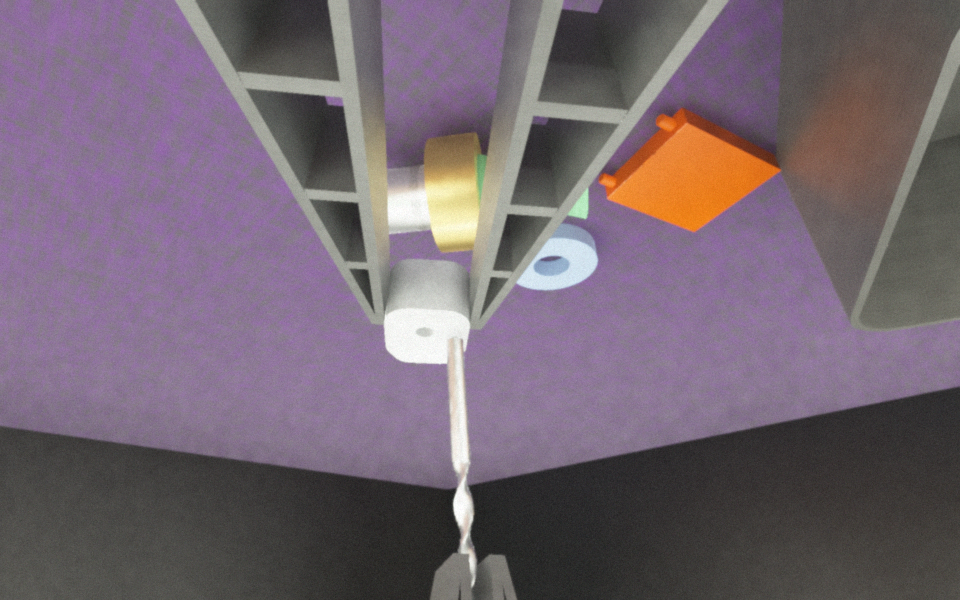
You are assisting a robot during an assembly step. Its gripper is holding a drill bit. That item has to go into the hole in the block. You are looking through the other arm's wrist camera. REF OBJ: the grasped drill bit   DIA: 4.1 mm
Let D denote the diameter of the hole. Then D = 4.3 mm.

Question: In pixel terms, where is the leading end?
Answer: (454, 338)

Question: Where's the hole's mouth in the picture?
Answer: (424, 332)

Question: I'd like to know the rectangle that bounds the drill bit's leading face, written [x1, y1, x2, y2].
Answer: [447, 336, 461, 340]

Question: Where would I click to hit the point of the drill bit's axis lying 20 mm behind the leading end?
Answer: (459, 427)

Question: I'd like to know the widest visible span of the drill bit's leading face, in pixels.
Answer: 14

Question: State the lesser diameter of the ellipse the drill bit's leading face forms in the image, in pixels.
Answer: 4

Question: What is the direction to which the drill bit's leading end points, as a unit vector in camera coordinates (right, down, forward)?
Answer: [-0.07, -0.94, 0.34]

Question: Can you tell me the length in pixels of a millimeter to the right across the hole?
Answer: 4.4

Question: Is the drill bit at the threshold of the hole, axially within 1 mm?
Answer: yes

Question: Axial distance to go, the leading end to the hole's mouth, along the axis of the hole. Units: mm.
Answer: 1 mm

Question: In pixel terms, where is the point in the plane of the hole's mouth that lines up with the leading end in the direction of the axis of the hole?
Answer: (454, 336)

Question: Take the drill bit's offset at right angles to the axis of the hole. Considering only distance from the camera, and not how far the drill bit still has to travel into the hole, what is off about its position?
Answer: It is too far from the camera

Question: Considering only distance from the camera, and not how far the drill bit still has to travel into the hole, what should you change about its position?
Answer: Move it closer to the camera

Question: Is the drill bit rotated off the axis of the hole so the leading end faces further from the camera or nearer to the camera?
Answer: nearer

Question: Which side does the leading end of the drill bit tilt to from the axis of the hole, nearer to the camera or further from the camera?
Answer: nearer
